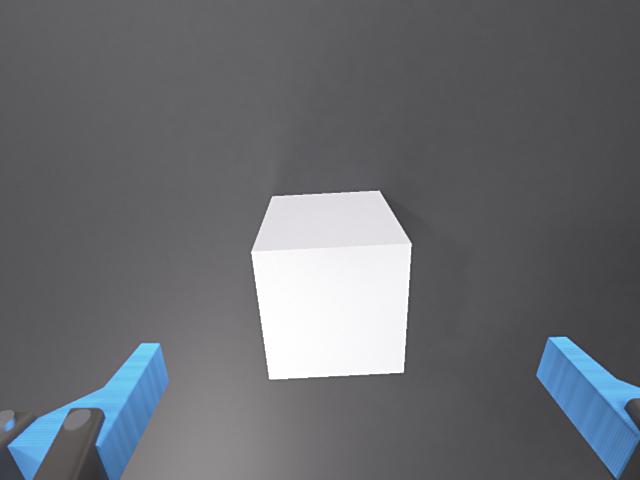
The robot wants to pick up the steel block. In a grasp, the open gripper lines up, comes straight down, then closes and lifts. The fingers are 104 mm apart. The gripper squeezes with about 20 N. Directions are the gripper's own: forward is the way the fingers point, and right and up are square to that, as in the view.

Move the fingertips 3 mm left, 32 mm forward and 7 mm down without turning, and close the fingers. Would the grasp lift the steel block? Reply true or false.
true

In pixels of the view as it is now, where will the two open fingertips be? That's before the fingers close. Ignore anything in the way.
[195, 313] and [478, 309]
